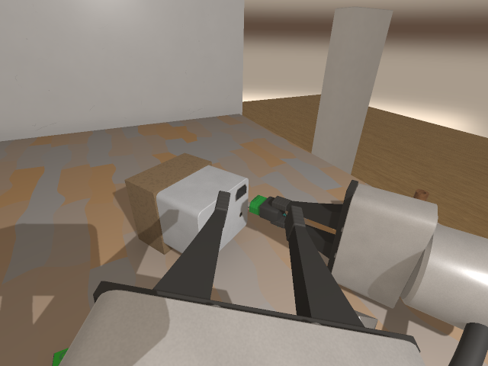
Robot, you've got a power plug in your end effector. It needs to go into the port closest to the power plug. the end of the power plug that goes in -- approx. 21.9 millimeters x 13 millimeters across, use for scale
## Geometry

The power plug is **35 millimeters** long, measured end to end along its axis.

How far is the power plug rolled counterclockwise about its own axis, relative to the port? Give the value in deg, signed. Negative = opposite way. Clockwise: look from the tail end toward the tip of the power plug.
+3
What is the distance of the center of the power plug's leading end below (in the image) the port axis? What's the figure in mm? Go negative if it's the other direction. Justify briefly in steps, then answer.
Tip at (254, 202), port at (241, 191)
Gap along the axis ≈ 18.7 mm
Pushed straight in, it lands at (241, 197)
Its miss has a component of 5.0 px down in the image
Scale that way ≈ 0.84 px/mm
Offset = 5.0 / 0.84 = 6.0 mm
So: +6.0
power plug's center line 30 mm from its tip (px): (277, 211)
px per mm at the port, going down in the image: 0.8
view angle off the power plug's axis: 65°
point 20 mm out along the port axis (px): (255, 197)
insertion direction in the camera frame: [-0.83, -0.29, 0.47]
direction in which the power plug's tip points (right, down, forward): [-0.83, -0.28, 0.49]
